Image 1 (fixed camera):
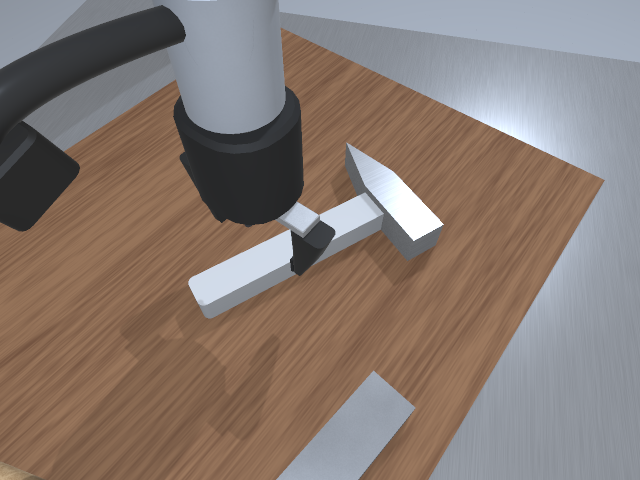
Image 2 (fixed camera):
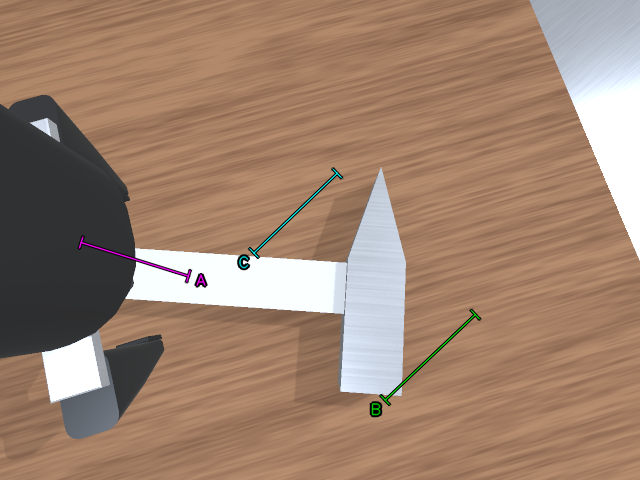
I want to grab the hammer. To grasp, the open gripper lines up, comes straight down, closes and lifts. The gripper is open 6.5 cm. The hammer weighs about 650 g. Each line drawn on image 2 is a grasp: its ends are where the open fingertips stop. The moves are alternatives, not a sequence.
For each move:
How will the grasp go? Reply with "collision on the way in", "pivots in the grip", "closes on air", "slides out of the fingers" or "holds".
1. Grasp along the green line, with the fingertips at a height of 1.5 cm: slides out of the fingers
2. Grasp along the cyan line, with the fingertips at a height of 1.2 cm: collision on the way in
